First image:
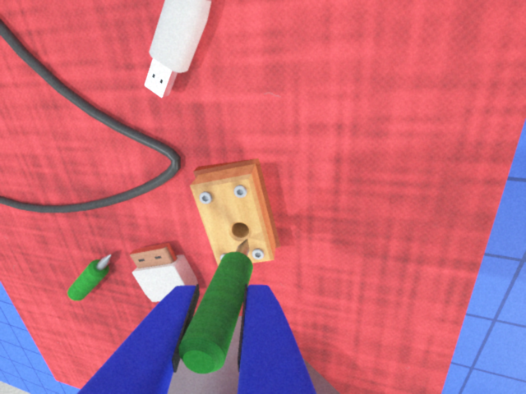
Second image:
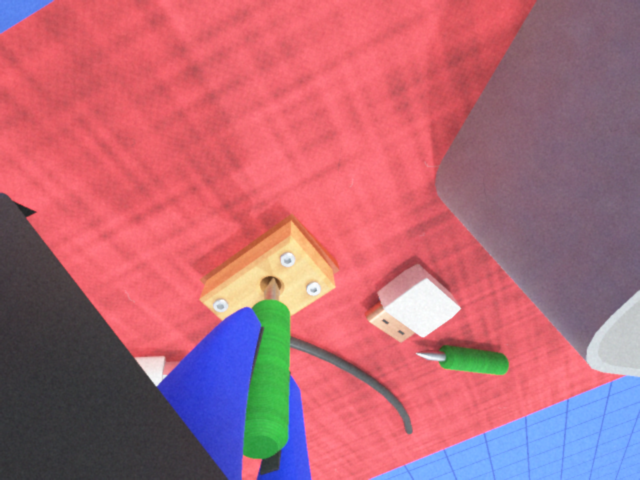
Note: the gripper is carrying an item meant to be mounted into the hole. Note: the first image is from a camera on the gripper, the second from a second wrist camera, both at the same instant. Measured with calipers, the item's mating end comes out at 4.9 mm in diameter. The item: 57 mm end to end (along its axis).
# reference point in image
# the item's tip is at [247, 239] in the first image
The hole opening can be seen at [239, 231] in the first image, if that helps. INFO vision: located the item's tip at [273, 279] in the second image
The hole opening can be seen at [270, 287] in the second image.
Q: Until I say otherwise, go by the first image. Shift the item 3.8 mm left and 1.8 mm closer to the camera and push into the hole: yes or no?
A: No. Swing the item's tail end 4 deg right, pivoting on its tip. Then make that move, and push it straight in.
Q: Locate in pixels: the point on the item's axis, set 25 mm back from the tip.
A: [232, 277]
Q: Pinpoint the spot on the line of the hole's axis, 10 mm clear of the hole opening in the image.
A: [235, 244]
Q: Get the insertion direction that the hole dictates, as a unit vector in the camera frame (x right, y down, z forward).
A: [0.10, -0.41, 0.91]
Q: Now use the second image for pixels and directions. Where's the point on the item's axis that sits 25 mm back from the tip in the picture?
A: [268, 331]
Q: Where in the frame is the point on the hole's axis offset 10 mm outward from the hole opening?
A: [268, 304]
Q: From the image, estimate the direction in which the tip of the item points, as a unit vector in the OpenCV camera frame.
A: [-0.06, -0.49, 0.87]
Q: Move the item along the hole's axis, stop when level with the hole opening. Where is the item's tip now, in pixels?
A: [273, 276]
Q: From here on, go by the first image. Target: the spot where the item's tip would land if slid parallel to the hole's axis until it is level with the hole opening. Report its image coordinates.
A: [247, 237]
